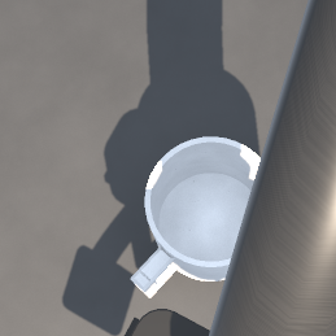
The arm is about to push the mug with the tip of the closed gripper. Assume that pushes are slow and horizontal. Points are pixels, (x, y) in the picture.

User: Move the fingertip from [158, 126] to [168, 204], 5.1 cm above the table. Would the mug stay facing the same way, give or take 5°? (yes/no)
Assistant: no
